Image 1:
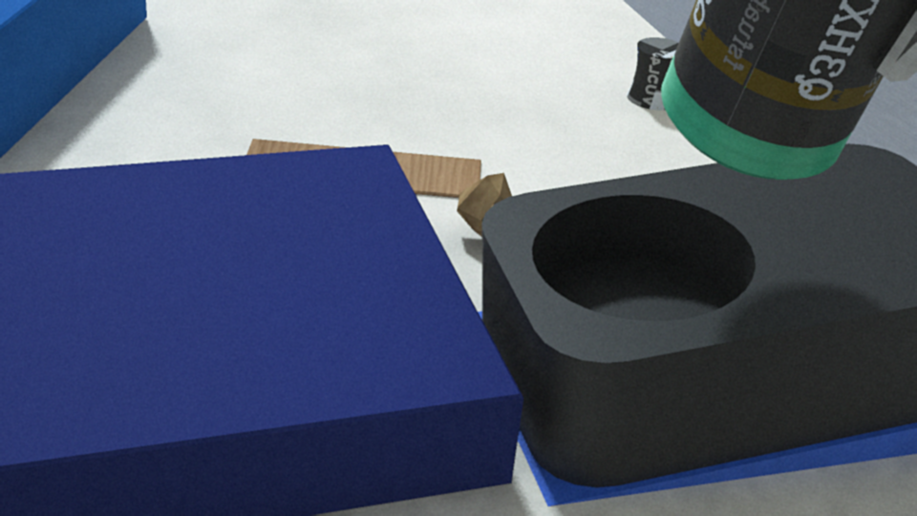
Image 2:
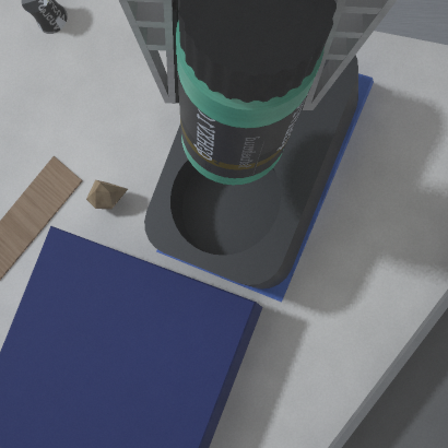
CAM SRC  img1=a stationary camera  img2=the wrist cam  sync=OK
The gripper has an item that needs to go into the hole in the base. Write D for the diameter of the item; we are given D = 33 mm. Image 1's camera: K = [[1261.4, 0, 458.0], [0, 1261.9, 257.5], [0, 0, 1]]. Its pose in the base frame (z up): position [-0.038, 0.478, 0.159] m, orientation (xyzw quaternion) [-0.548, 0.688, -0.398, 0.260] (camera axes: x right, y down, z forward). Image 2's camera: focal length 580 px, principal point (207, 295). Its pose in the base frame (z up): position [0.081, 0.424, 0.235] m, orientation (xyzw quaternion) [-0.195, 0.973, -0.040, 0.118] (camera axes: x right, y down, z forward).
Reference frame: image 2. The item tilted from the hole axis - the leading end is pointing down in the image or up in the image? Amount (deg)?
4° down
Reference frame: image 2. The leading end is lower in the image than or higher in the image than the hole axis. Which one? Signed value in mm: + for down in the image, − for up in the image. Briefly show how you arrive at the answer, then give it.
Leading end at (233, 136), hole at (224, 198)
Gap along the axis ≈ 26.5 mm
Pushed straight in, it lands at (248, 158)
Its miss has a component of 38.7 px up in the image
Scale that way ≈ 2.72 px/mm
Offset = 38.7 / 2.72 = 14.2 mm
Answer: -14.2
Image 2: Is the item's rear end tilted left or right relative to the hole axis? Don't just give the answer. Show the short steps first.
Leading end at (233, 136)
50 mm back along its center line: (247, 55)
If it were straight, that would be at (189, 72)
The difference has a component of 56.8 px right
At about 4.18 px/mm, that's 56.8 / 4.18 = 13.6 mm
Its rear end leans asin(13.6 / 50) = 16° that way, so its leading end points left
Answer: right
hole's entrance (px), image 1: (642, 253)
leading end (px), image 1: (747, 123)
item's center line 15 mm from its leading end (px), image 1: (780, 55)
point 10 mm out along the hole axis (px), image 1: (646, 208)
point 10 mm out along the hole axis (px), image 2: (217, 193)
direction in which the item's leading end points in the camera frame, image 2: [-0.02, 0.11, 0.99]
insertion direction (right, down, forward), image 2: [0.25, 0.04, 0.97]
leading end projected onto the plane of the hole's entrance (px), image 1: (730, 247)
